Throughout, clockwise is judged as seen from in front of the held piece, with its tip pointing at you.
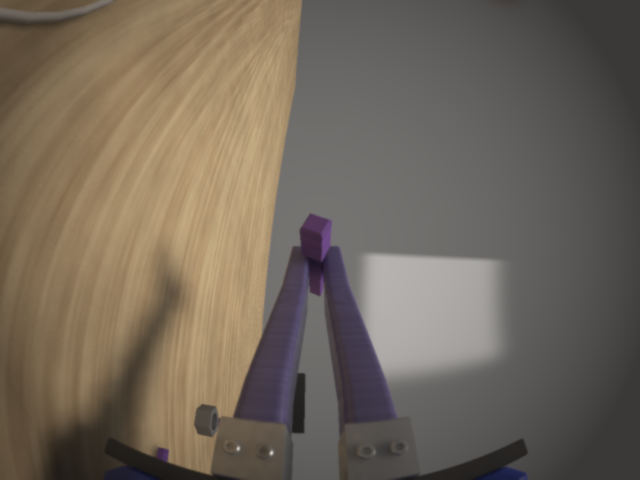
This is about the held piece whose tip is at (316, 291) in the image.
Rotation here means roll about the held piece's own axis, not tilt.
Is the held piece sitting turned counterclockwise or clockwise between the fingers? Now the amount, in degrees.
Counterclockwise, 24°

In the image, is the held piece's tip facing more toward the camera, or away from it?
Away

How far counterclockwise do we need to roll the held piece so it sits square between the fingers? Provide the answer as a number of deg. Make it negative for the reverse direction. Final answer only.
-24
